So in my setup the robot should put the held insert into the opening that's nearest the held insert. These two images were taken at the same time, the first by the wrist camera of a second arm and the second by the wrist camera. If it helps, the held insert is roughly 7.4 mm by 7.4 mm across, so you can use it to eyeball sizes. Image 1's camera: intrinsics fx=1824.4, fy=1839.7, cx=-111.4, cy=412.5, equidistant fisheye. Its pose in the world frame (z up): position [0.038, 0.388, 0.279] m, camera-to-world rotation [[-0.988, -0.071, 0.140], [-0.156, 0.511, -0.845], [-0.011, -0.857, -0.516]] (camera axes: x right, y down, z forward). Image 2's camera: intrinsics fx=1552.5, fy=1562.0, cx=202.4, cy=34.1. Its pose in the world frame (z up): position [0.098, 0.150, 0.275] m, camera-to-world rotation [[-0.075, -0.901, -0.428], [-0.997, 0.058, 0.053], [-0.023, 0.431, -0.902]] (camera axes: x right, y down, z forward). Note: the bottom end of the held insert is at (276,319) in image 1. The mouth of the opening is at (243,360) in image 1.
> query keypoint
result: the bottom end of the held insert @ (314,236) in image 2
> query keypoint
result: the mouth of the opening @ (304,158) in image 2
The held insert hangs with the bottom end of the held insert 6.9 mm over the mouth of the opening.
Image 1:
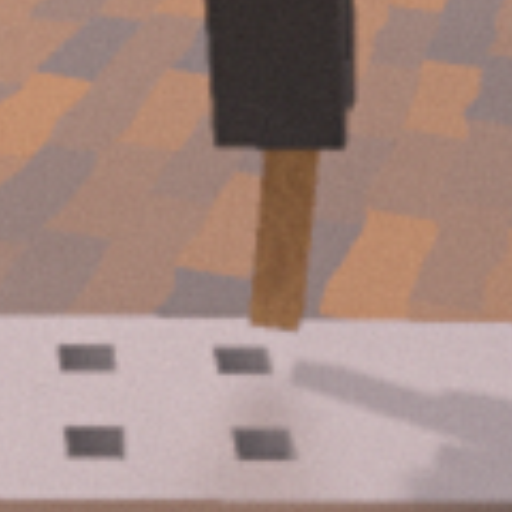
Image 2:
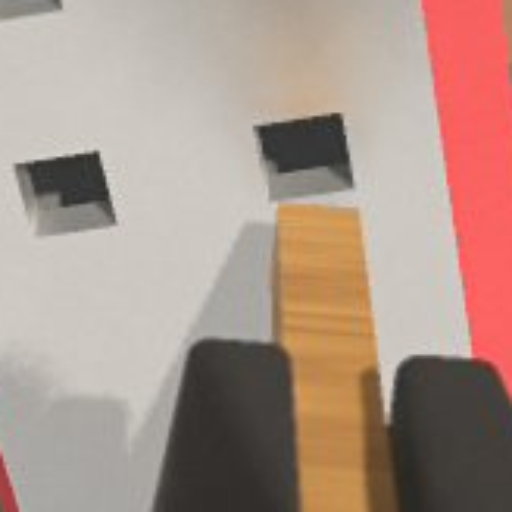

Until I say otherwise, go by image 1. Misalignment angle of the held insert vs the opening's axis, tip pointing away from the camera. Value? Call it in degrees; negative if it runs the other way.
0
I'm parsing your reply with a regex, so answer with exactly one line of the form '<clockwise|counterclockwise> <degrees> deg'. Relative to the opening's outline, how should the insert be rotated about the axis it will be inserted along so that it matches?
counterclockwise 15 deg
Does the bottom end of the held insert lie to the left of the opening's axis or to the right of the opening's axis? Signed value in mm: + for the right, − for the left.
4.3
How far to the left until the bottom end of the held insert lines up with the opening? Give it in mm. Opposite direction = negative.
4.3
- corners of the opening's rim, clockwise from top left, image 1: (211,345), (267,346), (275,374), (218,373)
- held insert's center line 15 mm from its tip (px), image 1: (285,226)
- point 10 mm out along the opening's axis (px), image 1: (248,299)
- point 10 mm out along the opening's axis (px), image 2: (308,214)
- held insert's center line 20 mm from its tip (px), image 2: (324,373)
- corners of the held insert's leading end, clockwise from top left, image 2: (282,203), (353,209), (345,269), (275,263)
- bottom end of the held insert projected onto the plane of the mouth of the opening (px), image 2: (311,197)
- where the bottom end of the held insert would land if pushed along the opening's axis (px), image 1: (272,360)
